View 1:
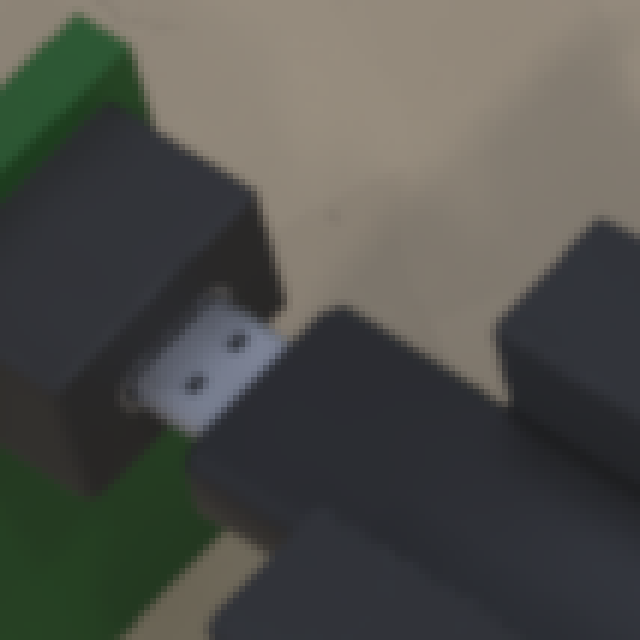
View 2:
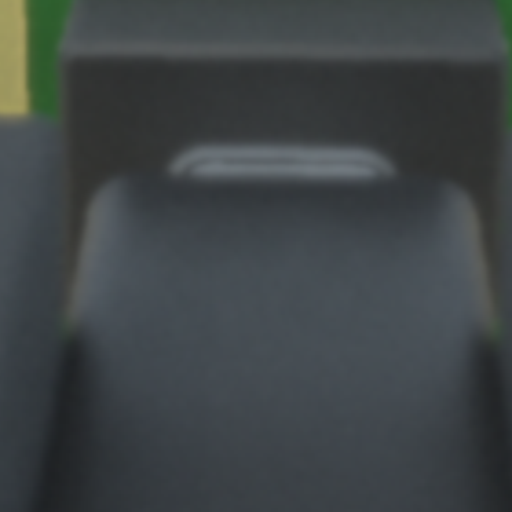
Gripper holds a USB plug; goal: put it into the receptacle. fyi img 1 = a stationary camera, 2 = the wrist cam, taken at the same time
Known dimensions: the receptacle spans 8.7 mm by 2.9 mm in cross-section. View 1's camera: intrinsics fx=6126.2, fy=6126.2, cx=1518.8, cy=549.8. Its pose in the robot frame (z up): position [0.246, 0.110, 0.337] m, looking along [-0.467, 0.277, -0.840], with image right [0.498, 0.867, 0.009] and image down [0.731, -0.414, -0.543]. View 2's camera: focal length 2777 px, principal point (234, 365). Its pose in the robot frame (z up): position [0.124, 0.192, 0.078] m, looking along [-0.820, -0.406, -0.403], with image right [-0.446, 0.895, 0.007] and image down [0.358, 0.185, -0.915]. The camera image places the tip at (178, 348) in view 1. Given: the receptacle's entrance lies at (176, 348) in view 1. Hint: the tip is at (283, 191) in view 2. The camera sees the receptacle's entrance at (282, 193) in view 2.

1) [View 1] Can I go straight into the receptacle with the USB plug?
Yes. It's lined up and straight, so guide it straight in.
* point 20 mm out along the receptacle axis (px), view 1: (435, 511)
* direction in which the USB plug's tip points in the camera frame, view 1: [-0.82, -0.48, 0.30]
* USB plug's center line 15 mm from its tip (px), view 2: (281, 338)
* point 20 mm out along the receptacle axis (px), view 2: (278, 398)
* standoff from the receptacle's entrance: 0.1 mm
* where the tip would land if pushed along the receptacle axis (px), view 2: (283, 190)
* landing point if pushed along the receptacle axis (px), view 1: (176, 346)
